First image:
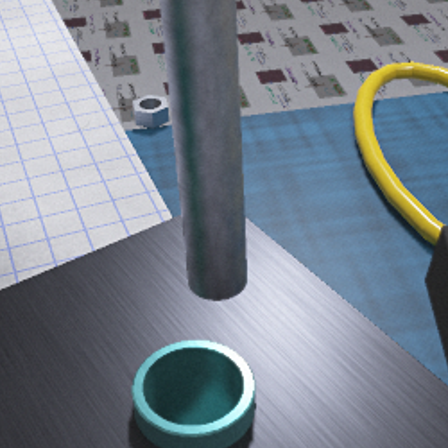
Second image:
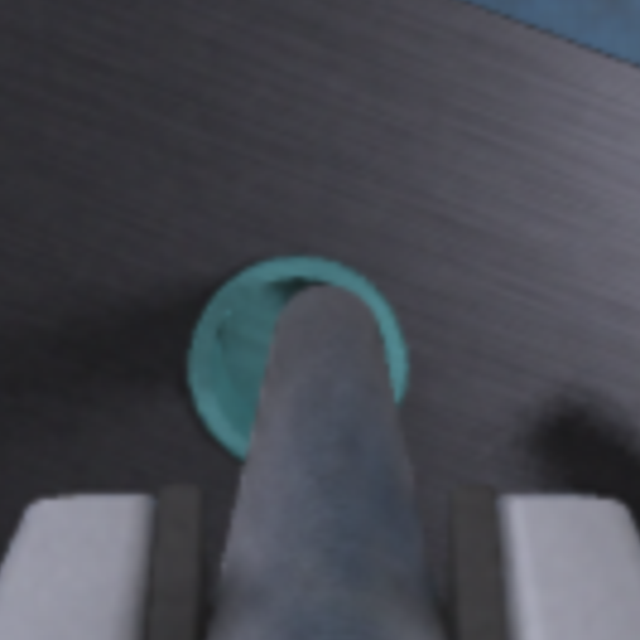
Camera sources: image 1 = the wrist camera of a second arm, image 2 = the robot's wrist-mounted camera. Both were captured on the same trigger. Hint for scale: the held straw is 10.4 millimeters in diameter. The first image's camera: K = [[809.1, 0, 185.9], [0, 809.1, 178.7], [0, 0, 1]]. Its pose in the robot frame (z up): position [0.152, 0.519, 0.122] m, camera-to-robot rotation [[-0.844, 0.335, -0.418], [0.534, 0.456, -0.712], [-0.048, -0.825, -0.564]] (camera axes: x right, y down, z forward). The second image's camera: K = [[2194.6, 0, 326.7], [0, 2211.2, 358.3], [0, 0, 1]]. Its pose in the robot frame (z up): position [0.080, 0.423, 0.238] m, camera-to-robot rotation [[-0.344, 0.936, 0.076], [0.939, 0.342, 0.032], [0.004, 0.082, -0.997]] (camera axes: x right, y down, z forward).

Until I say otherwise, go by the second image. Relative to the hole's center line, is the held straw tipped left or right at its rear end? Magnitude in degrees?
0°
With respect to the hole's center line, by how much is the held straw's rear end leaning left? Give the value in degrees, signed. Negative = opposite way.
0
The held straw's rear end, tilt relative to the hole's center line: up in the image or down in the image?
down
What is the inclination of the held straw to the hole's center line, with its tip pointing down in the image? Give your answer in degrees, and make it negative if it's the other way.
-2
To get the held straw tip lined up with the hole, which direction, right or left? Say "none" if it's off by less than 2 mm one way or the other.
left
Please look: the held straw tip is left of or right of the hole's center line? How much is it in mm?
right, 3.0 mm
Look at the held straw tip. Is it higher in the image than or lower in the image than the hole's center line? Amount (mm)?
higher, 4.8 mm
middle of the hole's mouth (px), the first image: [193, 384]
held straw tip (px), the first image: [217, 279]
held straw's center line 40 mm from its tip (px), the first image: [203, 76]
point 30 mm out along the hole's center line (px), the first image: [185, 262]
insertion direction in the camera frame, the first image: [0.05, 0.82, 0.56]
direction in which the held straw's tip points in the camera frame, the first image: [0.08, 0.81, 0.59]
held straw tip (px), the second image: [327, 339]
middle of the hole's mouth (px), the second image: [298, 367]
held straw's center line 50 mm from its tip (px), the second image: [327, 416]
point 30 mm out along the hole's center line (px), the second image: [295, 395]
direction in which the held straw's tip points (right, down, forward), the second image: [0.00, -0.12, 0.99]
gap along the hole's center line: 24.1 mm
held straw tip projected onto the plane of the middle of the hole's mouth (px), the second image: [326, 322]
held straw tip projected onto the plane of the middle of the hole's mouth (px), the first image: [221, 375]
